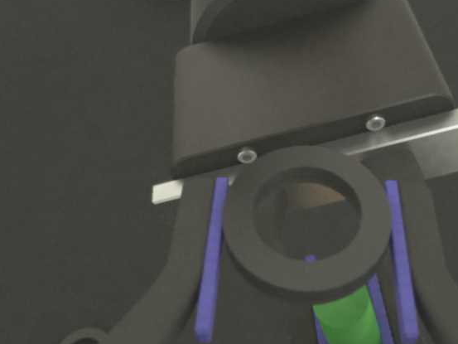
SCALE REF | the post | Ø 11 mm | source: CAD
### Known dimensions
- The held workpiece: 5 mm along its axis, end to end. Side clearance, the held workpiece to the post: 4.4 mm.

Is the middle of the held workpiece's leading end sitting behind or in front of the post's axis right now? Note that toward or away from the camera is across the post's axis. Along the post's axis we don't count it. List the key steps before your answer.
Leading end at (306, 226), post at (340, 299)
Gap along the axis ≈ 15.7 mm
Pushed straight on, it lands at (322, 269)
Its miss has a component of 34.5 px away from the viewer
Scale that way ≈ 4.7 px/mm
Offset = 34.5 / 4.7 = 7.3 mm
Answer: Behind

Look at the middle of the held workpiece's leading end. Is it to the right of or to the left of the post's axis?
Left

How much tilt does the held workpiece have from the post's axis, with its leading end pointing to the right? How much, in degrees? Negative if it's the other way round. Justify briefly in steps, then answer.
Leading end at (306, 226)
10 mm back along its center line: (307, 193)
If it were straight, that would be at (293, 194)
The difference has a component of 13.1 px to the right
At about 5.78 px/mm, that's 13.1 / 5.78 = 2.3 mm
Its rear end leans asin(2.3 / 10) = 13° that way, so its leading end points to the left
Answer: -13

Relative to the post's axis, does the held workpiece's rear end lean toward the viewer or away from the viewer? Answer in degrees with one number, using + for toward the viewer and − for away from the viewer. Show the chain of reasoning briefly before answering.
Leading end at (306, 226)
10 mm back along its center line: (307, 193)
If it were straight, that would be at (293, 194)
The difference has a component of 3.5 px toward the viewer
At about 4.63 px/mm, that's 3.5 / 4.63 = 0.8 mm
Its rear end leans asin(0.8 / 10) = 5° that way, so its leading end points away from the viewer
Answer: 5
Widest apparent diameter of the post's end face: 57 px
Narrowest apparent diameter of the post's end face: 54 px
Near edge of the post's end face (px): (350, 325)
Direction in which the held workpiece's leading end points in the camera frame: [-0.02, 0.75, 0.66]
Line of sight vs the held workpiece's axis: 33°
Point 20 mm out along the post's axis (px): (319, 243)
